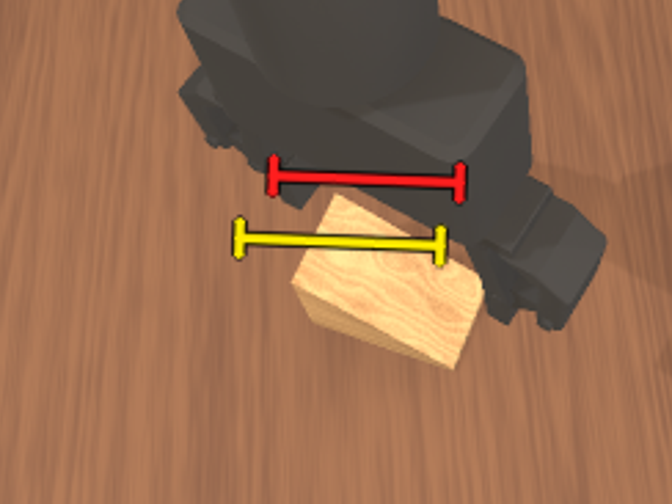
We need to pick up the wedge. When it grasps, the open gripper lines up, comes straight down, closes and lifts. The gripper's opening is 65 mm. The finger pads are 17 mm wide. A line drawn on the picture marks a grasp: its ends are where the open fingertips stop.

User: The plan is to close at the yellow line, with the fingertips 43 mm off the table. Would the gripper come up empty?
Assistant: Yes
